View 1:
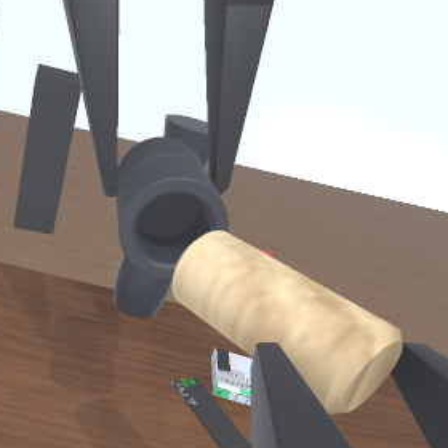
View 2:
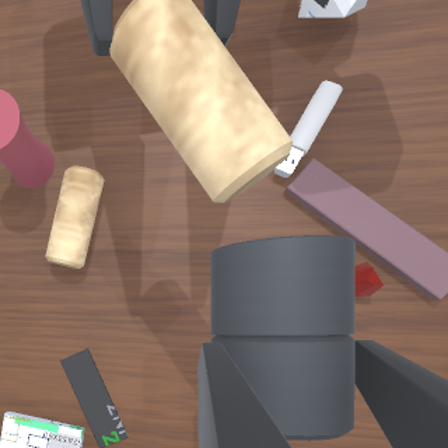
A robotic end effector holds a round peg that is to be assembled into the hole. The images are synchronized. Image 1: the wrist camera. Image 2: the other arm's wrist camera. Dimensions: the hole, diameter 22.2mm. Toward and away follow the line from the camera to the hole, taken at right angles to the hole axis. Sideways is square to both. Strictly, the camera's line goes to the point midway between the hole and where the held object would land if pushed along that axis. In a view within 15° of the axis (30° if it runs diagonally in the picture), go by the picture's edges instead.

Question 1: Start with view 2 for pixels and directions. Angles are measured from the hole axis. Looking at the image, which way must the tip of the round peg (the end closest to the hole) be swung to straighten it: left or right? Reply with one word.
left

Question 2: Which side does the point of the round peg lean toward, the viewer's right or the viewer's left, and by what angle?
The viewer's right, 32°

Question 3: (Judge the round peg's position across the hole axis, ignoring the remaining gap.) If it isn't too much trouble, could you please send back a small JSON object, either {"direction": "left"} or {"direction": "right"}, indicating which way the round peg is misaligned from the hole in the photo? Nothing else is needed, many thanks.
{"direction": "left"}

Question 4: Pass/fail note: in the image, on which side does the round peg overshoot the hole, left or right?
Left
